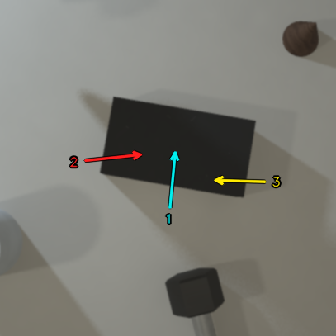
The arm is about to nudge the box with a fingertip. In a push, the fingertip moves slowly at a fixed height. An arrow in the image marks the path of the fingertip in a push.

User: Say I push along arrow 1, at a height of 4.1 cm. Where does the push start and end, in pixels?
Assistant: From (170, 207) to (175, 152)

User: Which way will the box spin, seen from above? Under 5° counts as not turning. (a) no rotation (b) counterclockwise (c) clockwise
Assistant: a
